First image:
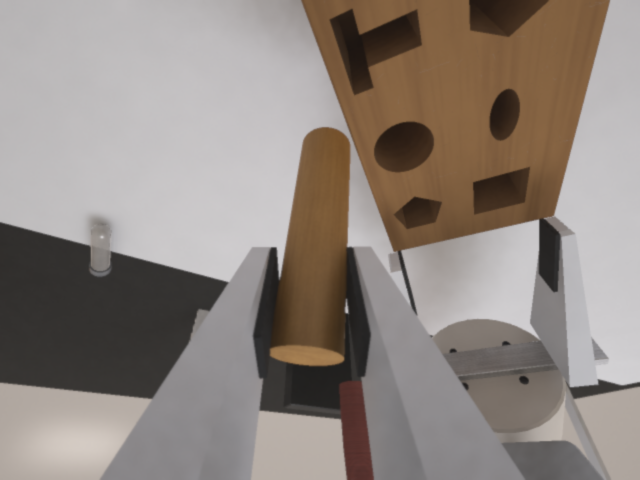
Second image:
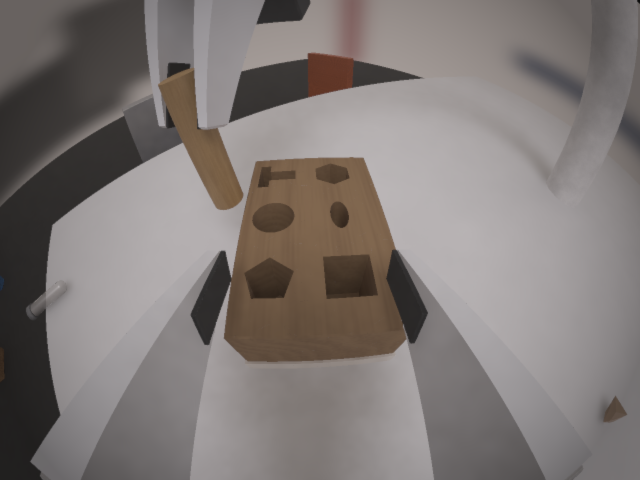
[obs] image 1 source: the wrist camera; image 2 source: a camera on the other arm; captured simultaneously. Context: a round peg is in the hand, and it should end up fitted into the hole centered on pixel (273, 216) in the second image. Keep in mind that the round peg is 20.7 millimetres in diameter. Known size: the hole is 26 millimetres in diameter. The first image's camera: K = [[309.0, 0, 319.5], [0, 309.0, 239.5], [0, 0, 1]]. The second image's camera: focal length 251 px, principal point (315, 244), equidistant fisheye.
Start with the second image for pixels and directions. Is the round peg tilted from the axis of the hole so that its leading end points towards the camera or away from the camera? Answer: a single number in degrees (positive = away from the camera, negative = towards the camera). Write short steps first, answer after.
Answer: Leading end at (228, 198)
50 mm back along its center line: (199, 134)
If it were straight, that would be at (209, 130)
The difference has a component of 0.7 px towards the camera
At about 0.66 px/mm, that's 0.7 / 0.66 = 1.1 mm
Its tail end leans asin(1.1 / 50) = 1° that way, so its leading end points away from the camera
Answer: 1
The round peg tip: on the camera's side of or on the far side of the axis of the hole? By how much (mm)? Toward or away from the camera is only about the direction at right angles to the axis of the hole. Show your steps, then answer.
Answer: The second image: leading end at (228, 198), hole at (273, 216)
The first image: leading end at (326, 147), hole at (403, 148)
Let g be the gap along the axis, d the offset away from the second image's camera, and s the offset to the right in the second image
s ≈ -24.6 mm
In the second image it looks 17.3 mm out along the axis: 0.73 g + 0.68 d + 0.07 s = 17.3
In the first image it looks -11.1 mm out along the axis: 0.6 g - 0.77 d - 0.2 s = -11.1
Solving: g = 3.9 mm, d = 23.8 mm
Answer: 23.8 mm to the far side
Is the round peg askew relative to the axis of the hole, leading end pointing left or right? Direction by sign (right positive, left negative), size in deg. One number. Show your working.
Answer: Leading end at (228, 198)
50 mm back along its center line: (199, 134)
If it were straight, that would be at (209, 130)
The difference has a component of 10.1 px left
At about 1.81 px/mm, that's 10.1 / 1.81 = 5.6 mm
Its tail end leans asin(5.6 / 50) = 6° that way, so its leading end points right
Answer: 6
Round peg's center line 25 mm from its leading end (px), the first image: (322, 191)
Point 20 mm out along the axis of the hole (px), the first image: (411, 178)
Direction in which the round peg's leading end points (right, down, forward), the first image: [0.08, -0.83, 0.56]
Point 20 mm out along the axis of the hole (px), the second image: (268, 191)
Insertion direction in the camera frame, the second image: [0.01, 0.64, 0.77]
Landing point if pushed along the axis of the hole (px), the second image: (230, 203)
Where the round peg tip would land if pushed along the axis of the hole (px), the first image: (326, 142)
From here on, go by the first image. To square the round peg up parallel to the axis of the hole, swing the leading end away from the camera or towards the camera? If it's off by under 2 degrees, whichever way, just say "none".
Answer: Away
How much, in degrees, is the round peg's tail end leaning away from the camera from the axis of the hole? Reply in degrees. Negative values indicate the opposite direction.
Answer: 4
